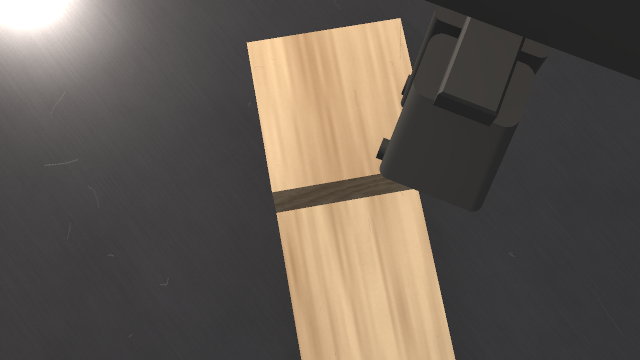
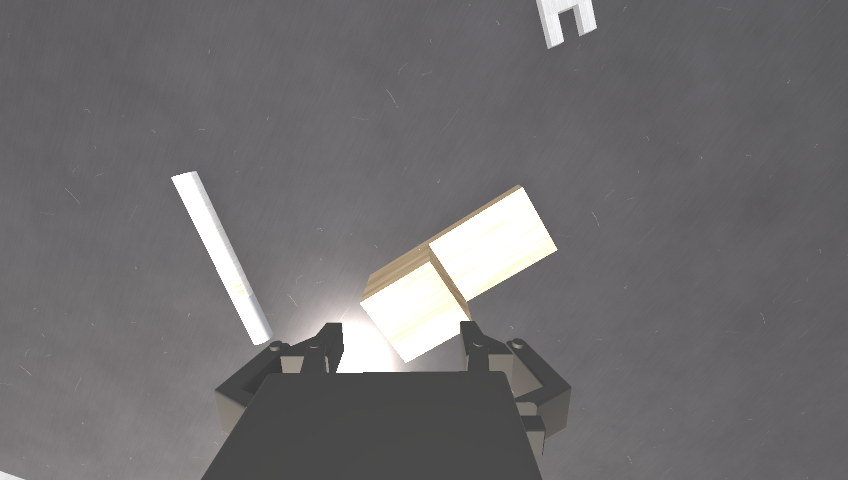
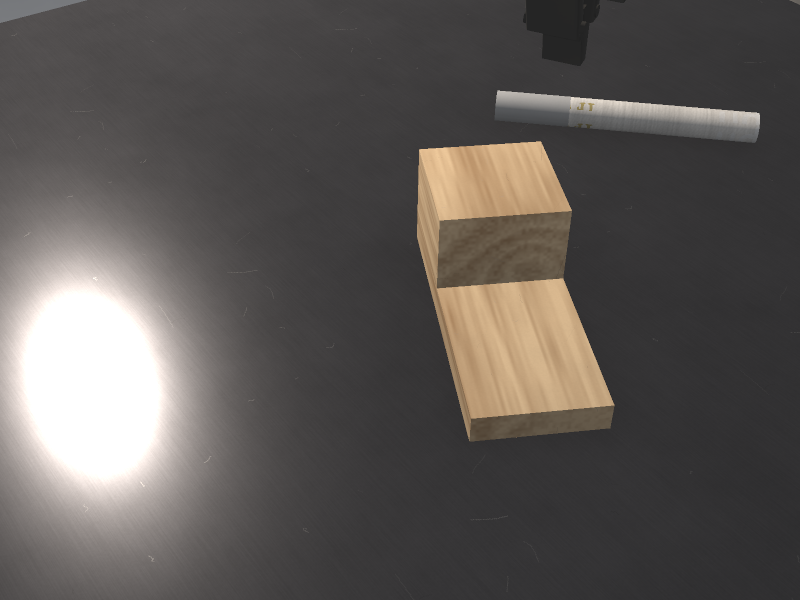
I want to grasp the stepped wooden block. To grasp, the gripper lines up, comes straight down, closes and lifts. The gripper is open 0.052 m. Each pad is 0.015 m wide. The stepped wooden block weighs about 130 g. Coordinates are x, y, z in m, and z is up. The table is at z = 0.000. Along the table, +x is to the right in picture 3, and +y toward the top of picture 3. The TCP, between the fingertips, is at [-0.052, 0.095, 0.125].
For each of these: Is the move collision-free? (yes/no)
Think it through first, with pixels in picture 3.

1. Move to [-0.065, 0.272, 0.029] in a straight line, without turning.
Path of the gripper's tip: [586, 26] to [502, 42]
Height above the table: 0.125 m to 0.029 m
Nothing is in the way.
Answer: yes
